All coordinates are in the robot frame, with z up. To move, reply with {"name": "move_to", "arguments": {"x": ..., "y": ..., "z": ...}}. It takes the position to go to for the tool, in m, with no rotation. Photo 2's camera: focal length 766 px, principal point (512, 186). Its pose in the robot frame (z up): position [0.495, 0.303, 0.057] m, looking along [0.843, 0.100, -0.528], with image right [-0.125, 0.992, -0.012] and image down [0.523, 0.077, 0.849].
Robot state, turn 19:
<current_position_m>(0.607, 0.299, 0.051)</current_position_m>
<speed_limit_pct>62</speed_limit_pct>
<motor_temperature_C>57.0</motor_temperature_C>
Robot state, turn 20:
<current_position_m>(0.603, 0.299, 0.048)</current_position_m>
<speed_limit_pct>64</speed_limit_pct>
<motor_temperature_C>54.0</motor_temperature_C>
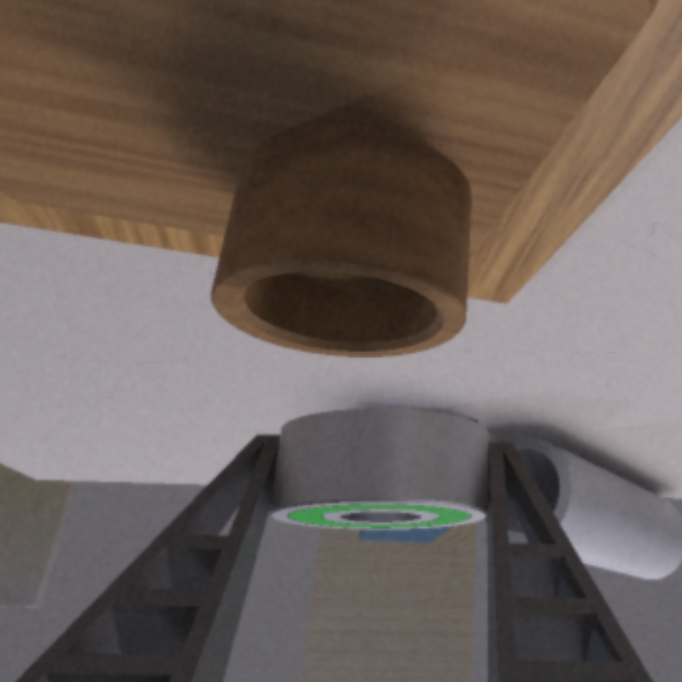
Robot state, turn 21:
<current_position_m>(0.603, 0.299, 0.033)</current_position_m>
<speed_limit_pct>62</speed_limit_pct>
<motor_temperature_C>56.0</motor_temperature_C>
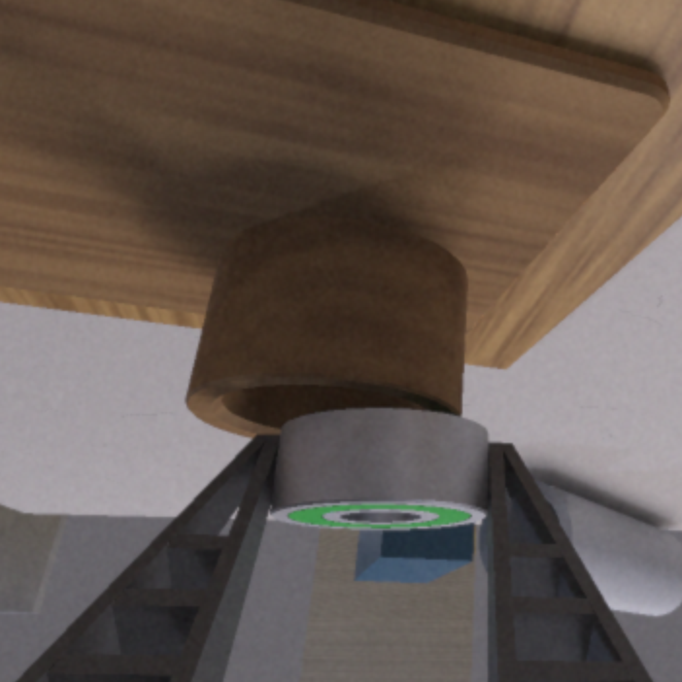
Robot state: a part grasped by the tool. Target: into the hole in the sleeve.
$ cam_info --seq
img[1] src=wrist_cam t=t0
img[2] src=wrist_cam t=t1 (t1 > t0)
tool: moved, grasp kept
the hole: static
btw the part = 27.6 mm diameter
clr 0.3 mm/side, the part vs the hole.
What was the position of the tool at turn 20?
(0.603, 0.299, 0.048)
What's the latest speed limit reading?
62%
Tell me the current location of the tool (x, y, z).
(0.603, 0.299, 0.033)
